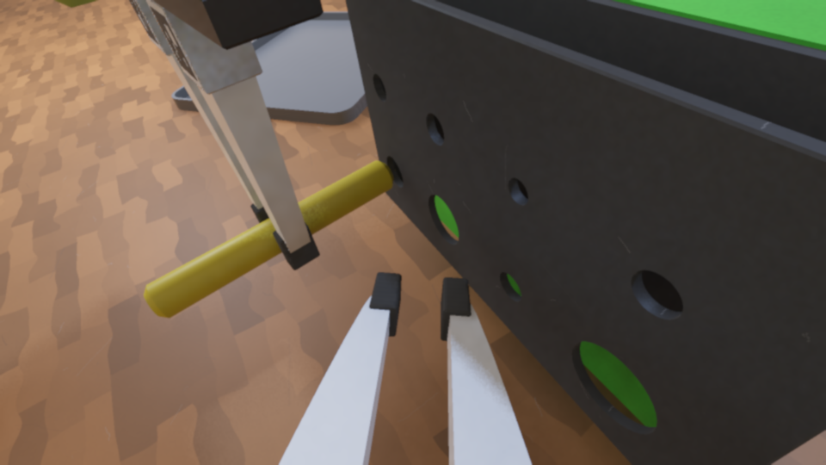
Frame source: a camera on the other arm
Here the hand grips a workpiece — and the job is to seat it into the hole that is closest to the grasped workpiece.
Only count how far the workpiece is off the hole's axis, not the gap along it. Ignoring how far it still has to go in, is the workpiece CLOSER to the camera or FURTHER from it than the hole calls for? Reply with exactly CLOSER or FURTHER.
CLOSER
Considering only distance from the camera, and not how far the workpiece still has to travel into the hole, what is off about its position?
It is too close to the camera
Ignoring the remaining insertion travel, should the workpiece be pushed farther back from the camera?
Yes.
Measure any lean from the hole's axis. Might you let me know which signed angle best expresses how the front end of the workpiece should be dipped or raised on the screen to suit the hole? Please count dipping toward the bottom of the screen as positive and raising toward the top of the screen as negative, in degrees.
+5°
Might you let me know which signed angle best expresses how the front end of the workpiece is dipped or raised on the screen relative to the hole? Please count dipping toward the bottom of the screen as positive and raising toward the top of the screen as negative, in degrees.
-5°
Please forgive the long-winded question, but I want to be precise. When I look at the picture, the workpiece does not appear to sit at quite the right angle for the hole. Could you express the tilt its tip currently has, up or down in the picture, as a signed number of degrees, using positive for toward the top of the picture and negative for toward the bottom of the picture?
+5°
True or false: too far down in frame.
False
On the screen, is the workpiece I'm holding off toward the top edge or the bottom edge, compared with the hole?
top
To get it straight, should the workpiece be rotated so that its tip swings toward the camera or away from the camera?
Toward the camera
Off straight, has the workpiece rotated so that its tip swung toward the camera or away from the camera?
Away from the camera
